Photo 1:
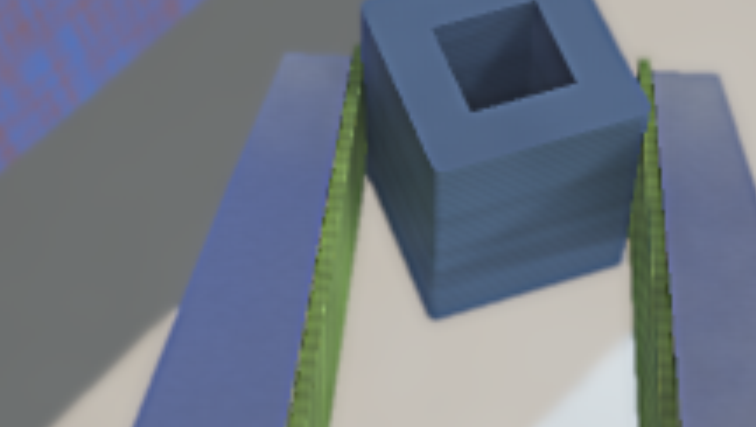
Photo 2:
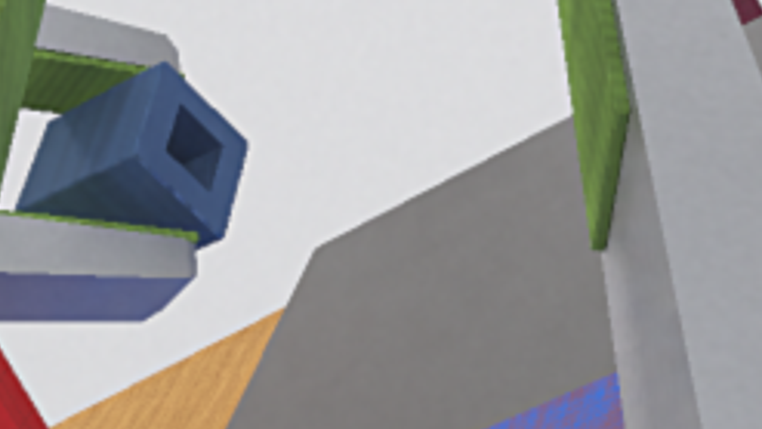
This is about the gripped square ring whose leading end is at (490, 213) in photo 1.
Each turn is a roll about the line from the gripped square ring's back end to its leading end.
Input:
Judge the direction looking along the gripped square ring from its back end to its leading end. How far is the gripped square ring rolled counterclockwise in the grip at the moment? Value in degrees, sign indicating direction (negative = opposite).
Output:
23.3
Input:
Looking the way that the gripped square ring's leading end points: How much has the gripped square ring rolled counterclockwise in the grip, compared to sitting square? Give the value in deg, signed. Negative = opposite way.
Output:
23.3
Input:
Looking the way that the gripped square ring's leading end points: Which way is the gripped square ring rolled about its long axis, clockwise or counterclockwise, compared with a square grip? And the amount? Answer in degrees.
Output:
counterclockwise, 23.3°
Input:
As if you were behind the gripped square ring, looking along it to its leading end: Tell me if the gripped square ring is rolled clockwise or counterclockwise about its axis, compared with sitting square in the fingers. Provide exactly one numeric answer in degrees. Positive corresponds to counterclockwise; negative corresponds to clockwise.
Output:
23.3
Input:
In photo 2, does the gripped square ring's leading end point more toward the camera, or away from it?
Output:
toward
